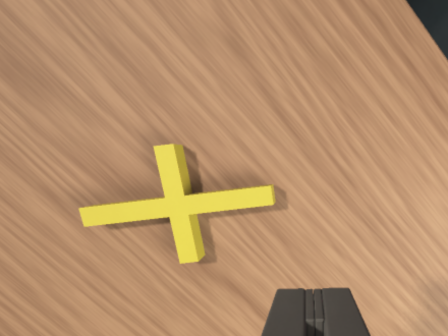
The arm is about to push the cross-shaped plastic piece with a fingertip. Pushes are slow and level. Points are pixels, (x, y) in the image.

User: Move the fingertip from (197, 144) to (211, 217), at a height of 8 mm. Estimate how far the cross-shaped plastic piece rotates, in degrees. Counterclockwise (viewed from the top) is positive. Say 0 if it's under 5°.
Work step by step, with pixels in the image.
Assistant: In the image, it goes mostly down.
The center of mass is at (181, 204).
The push's line passes right of the center of mass.
Pushing down, right of the center of mass, turns it clockwise.
Answer: -20
